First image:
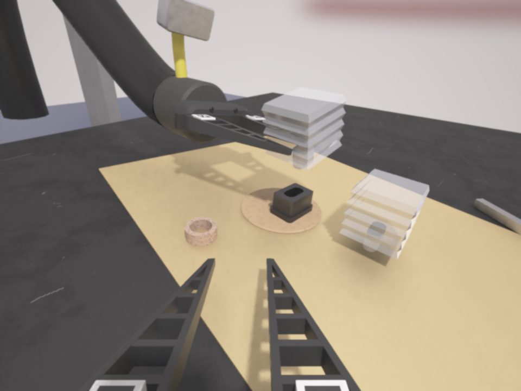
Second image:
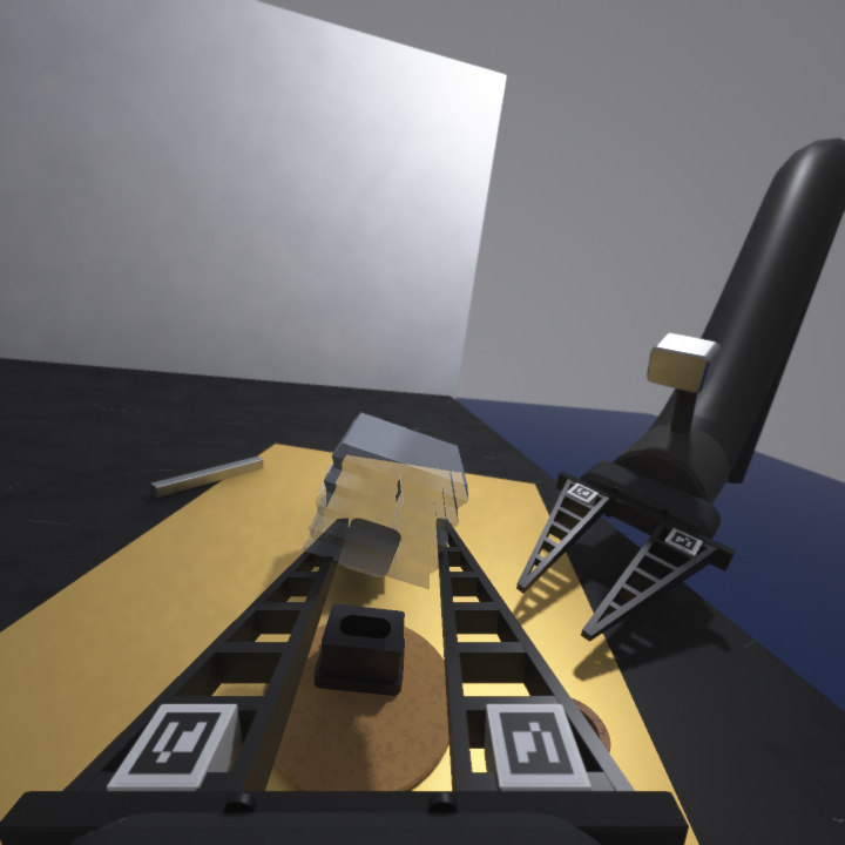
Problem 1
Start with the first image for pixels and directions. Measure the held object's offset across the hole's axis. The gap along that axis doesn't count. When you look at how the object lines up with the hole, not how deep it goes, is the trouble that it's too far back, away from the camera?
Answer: Yes
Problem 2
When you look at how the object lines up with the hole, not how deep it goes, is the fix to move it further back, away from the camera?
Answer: No
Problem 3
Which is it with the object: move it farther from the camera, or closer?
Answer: Move it closer to the camera, 2 mm.
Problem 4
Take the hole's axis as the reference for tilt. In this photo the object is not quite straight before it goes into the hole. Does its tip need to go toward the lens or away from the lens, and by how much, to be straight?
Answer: Toward the lens, 10°
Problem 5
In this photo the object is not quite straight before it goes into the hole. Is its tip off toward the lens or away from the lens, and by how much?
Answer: Away from the lens, 10°
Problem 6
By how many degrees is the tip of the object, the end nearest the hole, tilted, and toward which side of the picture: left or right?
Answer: 7° to the right
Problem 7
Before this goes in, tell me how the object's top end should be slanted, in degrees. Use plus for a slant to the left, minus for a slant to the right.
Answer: -7°
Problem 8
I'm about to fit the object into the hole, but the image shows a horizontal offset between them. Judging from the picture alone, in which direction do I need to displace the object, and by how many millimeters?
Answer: Left, 5 mm.
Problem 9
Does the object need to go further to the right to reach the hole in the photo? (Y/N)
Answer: N
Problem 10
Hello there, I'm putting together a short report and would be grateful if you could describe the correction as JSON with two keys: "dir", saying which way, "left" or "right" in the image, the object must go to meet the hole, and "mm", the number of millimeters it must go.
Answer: {"dir": "left", "mm": 5}
